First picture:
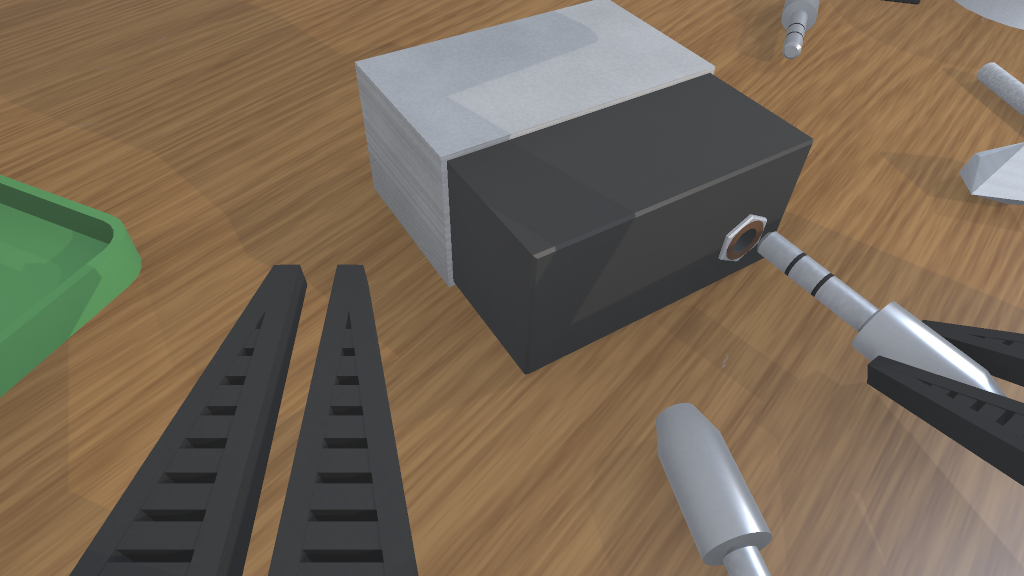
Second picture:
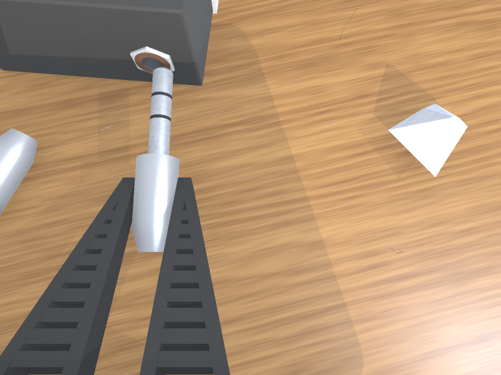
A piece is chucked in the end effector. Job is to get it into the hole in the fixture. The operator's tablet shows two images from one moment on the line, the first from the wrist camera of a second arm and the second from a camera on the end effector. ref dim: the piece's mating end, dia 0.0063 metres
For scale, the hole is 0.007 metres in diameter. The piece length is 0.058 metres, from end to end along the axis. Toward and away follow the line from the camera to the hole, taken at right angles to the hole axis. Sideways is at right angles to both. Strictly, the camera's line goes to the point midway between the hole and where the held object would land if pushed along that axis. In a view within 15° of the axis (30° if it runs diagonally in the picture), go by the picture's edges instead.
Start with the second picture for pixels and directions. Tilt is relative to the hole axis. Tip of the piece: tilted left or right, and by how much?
Left by 6°
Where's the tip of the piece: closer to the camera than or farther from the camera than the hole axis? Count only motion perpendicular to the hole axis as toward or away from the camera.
closer
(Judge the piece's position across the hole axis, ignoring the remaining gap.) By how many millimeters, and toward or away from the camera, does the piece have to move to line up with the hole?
2 mm away from the camera.
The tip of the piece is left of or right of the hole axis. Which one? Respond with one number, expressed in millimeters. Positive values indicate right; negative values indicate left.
4
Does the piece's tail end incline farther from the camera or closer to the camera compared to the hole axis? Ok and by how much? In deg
farther, 2°
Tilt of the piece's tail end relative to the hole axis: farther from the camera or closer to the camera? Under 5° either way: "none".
none
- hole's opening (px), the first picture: (745, 240)
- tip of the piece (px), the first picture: (764, 239)
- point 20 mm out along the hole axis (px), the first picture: (810, 293)
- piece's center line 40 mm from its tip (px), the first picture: (913, 355)
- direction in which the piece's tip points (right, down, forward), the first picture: [-0.59, -0.64, 0.49]
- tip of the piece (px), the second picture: (163, 70)
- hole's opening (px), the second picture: (152, 63)
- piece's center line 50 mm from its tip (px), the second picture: (154, 224)
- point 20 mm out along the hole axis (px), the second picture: (142, 119)
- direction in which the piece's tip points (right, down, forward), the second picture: [0.00, -0.98, 0.19]
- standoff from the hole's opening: 2 mm
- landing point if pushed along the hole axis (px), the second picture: (164, 64)
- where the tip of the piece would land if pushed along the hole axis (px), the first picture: (757, 234)
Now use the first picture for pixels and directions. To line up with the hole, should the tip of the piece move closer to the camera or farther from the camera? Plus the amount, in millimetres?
closer, 3 mm
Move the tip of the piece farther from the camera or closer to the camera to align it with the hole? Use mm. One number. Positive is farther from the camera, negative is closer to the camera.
-3
